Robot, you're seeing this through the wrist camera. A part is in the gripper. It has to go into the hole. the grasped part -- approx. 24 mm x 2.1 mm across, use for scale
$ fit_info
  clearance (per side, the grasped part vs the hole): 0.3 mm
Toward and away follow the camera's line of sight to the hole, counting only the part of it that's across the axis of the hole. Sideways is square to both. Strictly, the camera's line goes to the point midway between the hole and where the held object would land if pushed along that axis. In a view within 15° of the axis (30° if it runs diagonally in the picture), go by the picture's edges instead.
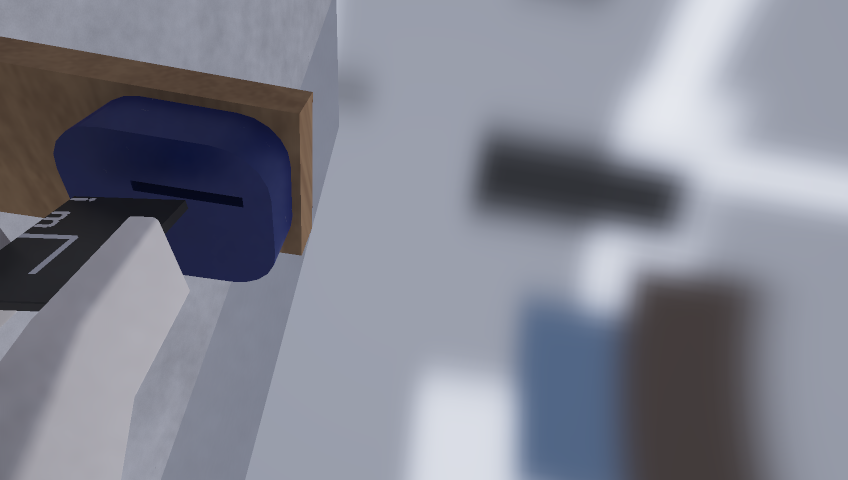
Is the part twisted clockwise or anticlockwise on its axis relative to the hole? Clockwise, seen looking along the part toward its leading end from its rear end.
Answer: anticlockwise
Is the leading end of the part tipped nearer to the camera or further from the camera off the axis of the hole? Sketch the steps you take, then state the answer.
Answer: If it were straight, the part would be seen about 49° from end-on
It's seen about 46° from end-on
Its rear end leans 49 - 46 = 3° nearer to the camera, so its leading end points further from the camera
Answer: further
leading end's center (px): (132, 201)
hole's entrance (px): (187, 194)
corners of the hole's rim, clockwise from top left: (129, 180), (242, 197), (243, 207), (133, 190)
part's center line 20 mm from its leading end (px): (67, 259)
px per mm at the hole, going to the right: 4.9
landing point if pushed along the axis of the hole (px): (146, 187)
